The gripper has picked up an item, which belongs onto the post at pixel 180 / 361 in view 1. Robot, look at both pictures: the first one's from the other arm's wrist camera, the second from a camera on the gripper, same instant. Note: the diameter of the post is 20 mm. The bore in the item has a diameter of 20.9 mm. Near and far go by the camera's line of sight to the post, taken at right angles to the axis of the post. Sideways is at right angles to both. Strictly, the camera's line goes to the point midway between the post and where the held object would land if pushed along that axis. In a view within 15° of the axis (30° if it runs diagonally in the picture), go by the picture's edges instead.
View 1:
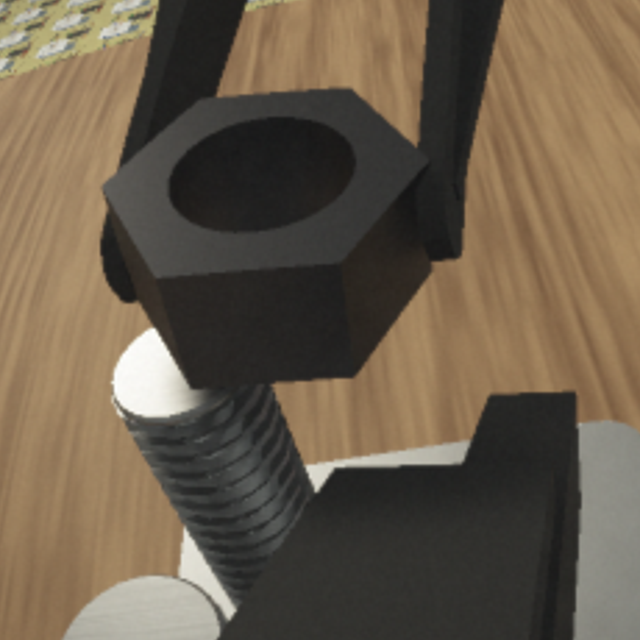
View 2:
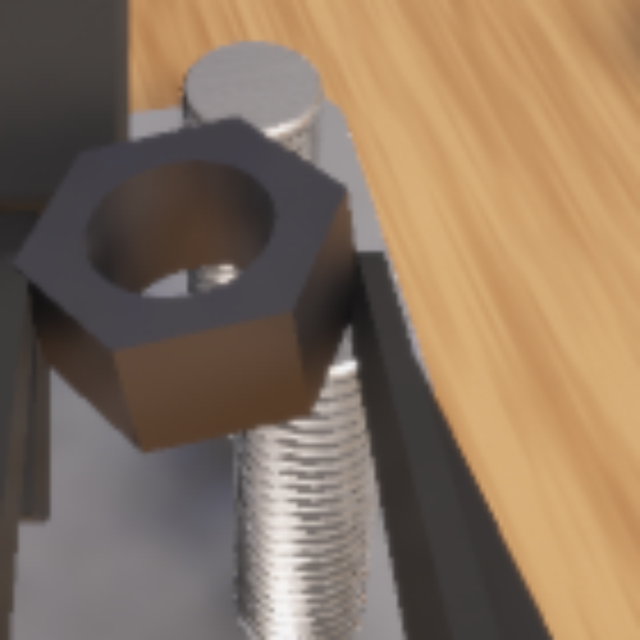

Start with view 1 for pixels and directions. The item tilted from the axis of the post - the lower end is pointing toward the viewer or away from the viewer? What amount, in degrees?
Away, 7°
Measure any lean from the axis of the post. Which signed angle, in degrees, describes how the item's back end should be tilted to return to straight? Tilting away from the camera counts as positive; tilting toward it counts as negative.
+7°
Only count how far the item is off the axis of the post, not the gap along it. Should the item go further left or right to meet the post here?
left
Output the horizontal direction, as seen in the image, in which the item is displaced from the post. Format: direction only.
right
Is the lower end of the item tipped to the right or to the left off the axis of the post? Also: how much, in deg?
Left, 5°
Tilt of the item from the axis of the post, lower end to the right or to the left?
Left
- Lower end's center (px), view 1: [280, 283]
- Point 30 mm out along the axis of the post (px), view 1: [93, 153]
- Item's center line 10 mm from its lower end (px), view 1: [269, 219]
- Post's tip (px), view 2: [313, 309]
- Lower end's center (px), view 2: [203, 331]
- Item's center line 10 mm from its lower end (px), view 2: [189, 271]
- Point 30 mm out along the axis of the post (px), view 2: [322, 127]
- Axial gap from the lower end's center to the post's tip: 5.0 mm
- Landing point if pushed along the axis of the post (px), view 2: [204, 358]
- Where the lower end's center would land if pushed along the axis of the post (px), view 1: [290, 314]
